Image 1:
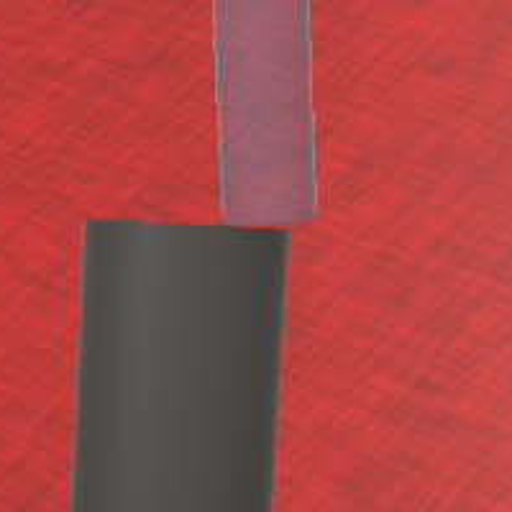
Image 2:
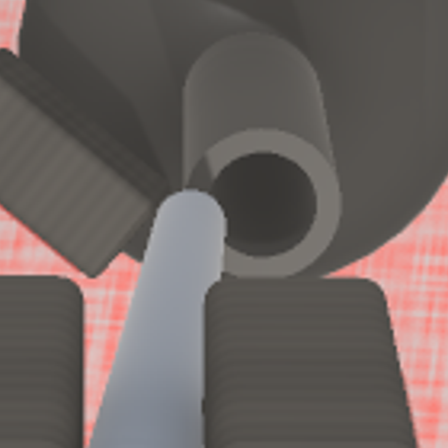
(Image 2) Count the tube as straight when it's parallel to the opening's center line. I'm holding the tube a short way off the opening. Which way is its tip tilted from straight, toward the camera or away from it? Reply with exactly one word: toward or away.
away
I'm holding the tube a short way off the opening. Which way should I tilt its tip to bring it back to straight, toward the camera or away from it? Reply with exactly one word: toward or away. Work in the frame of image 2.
toward
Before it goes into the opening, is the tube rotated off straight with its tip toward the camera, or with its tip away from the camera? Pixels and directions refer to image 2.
It's rotated with its tip away from the camera.
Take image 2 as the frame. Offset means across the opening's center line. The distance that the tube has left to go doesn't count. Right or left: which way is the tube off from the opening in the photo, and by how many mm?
Left, 5 mm
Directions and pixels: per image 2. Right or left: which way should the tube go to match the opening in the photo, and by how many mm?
Right, 5 mm
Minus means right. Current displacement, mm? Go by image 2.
5 mm
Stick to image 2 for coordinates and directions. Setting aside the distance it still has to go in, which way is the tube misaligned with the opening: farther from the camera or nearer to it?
Farther
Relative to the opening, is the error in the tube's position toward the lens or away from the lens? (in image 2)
Away from the lens
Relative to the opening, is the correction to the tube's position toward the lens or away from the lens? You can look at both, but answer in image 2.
Toward the lens
